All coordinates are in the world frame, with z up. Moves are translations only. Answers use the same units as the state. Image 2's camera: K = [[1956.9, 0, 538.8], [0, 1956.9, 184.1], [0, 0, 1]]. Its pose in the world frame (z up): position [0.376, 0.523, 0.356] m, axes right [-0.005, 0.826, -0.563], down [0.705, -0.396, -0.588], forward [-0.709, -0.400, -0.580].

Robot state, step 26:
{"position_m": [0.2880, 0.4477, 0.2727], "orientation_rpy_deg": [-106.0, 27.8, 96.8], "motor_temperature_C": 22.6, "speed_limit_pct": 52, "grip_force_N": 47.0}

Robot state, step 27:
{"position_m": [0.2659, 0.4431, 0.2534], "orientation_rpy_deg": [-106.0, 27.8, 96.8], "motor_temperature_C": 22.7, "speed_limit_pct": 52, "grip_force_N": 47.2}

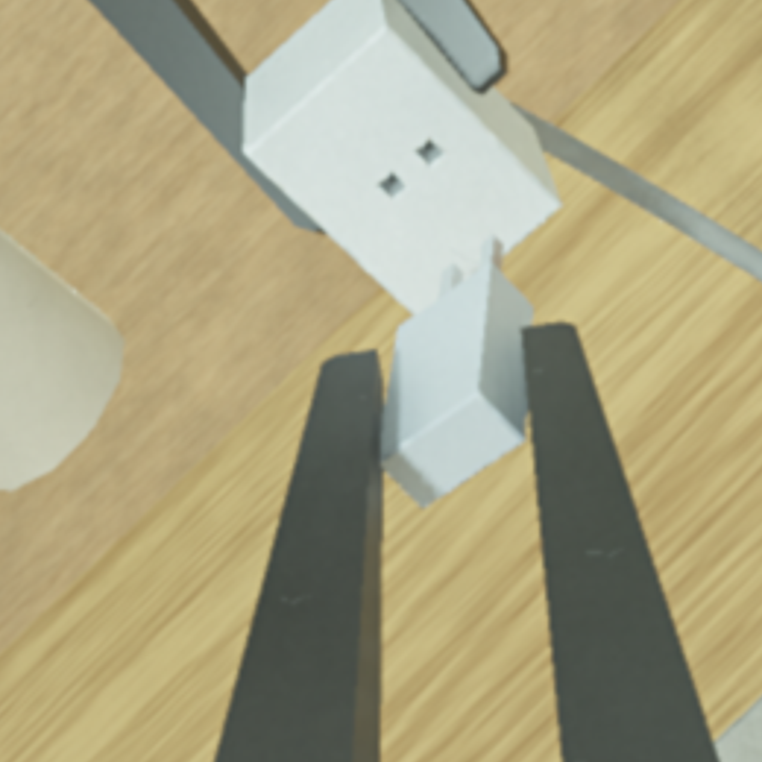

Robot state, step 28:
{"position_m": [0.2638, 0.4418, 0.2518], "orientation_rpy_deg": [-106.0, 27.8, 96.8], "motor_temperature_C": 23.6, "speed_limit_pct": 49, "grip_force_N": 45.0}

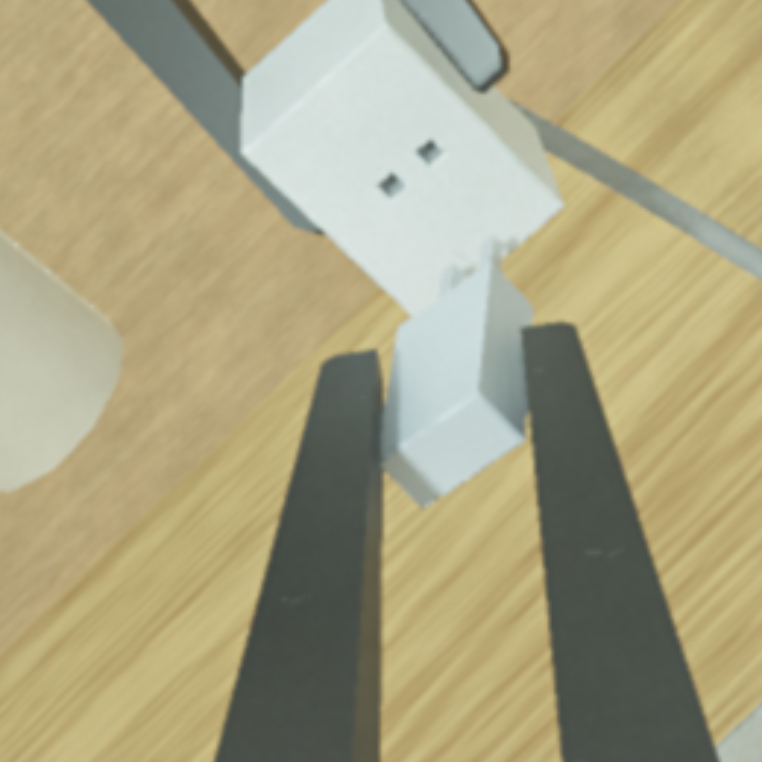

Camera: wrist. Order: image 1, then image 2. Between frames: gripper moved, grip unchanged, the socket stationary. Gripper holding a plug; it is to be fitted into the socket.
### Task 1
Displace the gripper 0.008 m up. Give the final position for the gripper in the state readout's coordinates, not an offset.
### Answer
[0.2638, 0.4418, 0.2598]

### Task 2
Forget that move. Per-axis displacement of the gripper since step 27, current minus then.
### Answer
[-0.0021, -0.0013, -0.0016]

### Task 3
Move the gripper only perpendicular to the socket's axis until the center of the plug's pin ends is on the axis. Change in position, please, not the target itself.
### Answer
[-0.0023, -0.0005, 0.0090]
